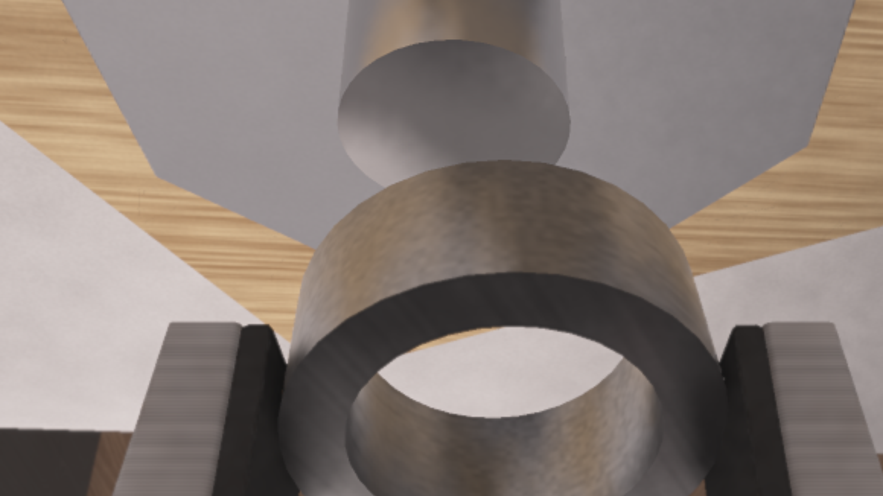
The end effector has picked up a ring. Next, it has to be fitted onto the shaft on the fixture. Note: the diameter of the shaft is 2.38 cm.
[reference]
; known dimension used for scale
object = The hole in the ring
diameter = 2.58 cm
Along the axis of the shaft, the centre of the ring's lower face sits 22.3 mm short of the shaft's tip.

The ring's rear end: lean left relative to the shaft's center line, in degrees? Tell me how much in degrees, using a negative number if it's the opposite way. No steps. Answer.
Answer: -1

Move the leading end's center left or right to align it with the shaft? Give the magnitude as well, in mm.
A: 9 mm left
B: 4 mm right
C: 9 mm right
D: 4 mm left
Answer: D

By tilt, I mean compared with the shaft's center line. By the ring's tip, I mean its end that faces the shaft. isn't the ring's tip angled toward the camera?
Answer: no

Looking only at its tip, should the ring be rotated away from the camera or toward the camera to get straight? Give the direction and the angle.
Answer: Toward the camera, 15°

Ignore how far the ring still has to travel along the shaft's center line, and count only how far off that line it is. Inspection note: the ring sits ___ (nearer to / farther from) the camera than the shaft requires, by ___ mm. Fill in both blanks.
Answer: Farther from, 2 mm

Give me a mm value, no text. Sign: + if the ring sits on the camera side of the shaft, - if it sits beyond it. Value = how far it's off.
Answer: -2
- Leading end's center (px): (498, 324)
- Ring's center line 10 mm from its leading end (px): (503, 406)
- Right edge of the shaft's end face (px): (570, 130)
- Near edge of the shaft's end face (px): (451, 39)
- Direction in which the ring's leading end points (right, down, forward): [-0.05, -0.68, 0.73]
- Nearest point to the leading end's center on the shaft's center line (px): (453, 313)
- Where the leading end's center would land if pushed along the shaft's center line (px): (494, 143)
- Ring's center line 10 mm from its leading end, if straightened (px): (500, 423)
